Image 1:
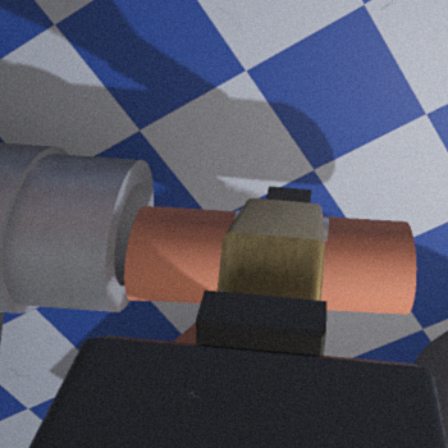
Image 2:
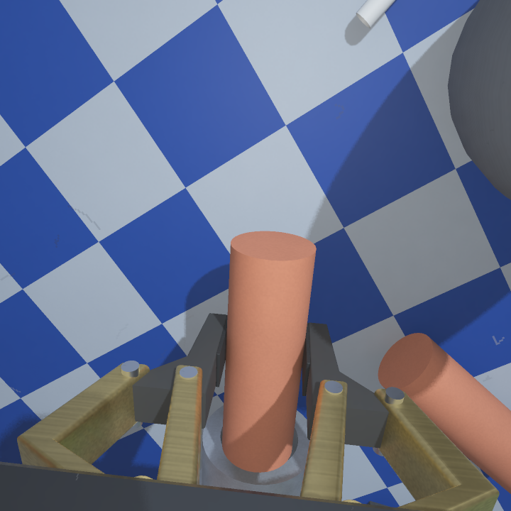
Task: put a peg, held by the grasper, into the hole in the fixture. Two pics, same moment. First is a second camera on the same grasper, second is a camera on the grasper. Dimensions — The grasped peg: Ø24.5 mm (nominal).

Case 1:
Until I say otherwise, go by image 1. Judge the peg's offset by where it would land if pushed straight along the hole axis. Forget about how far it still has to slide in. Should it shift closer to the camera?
No
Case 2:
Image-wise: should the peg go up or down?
Up
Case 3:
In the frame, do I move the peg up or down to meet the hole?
up
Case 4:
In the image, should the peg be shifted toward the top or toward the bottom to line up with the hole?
Toward the top
